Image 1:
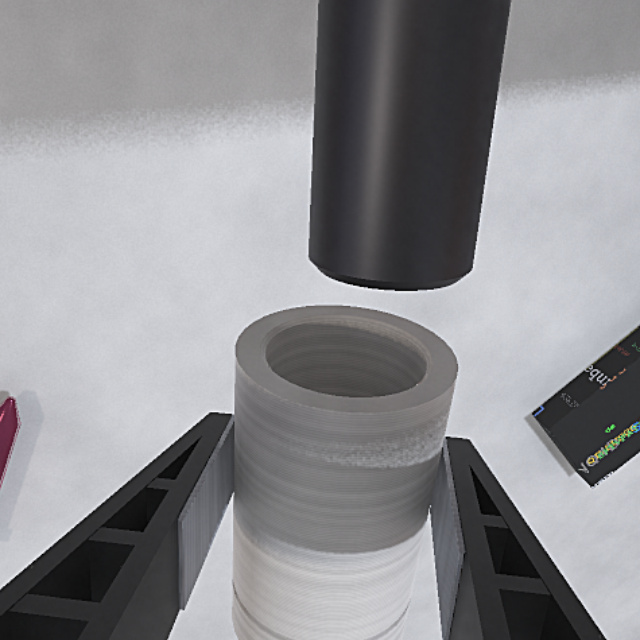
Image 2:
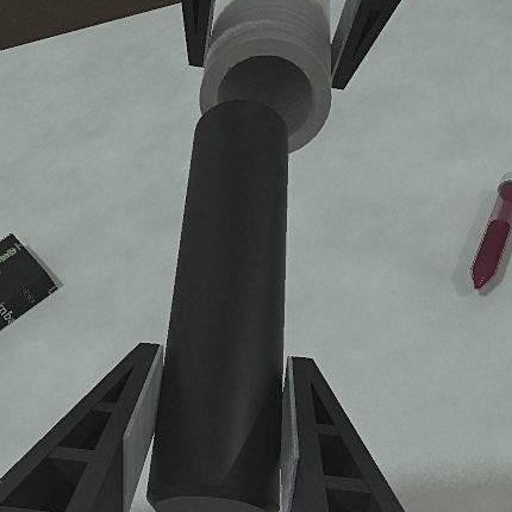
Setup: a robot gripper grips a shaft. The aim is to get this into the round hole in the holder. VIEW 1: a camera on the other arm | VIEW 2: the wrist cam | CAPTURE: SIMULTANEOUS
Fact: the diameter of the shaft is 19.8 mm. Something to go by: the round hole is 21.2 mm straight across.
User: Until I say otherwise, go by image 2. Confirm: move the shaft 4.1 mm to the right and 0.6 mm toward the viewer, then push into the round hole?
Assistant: No. Swing the shaft's rear end 7° toward the viewer, pivoting on its tip. Then make that move, and push it straight in.
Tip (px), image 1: x=388, y=270
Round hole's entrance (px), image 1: x=346, y=351
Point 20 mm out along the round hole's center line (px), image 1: x=363, y=197
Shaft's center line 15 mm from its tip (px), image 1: x=400, y=139
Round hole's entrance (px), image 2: x=264, y=103
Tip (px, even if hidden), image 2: x=241, y=134
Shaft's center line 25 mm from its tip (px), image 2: x=234, y=226
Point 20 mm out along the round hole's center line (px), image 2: x=258, y=160
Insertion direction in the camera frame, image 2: [0.12, -0.80, 0.59]
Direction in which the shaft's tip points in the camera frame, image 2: [0.10, -0.87, 0.49]
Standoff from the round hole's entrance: 11.3 mm
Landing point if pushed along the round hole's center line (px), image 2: x=245, y=104
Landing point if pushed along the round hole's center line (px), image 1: x=377, y=351
